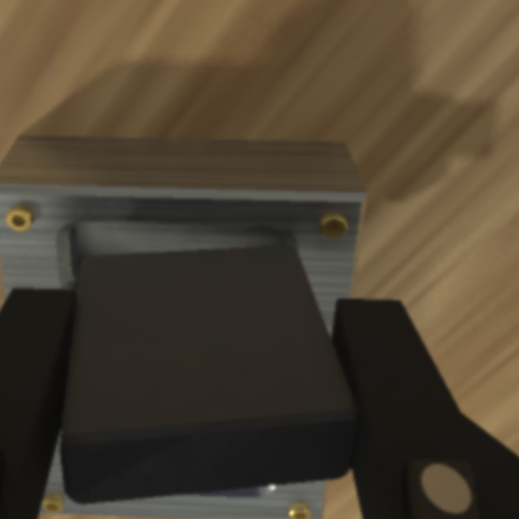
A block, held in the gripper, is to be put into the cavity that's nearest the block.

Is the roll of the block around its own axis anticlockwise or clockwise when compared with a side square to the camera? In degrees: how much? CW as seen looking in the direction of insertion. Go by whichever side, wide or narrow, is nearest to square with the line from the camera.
Clockwise, 5.9°
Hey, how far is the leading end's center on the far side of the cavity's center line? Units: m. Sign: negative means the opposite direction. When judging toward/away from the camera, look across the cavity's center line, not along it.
0.0000
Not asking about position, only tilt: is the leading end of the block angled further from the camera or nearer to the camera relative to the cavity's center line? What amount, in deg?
Nearer, 1.4°
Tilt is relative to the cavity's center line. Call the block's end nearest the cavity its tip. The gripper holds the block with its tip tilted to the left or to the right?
The tip is tilted to the left.
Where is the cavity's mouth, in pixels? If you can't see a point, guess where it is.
(176, 265)
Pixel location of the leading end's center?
(190, 276)
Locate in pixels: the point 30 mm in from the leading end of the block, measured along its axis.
(213, 457)
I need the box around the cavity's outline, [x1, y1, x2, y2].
[67, 229, 286, 299]
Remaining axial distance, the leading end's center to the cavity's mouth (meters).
0.0024 m
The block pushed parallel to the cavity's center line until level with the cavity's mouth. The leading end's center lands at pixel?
(191, 266)
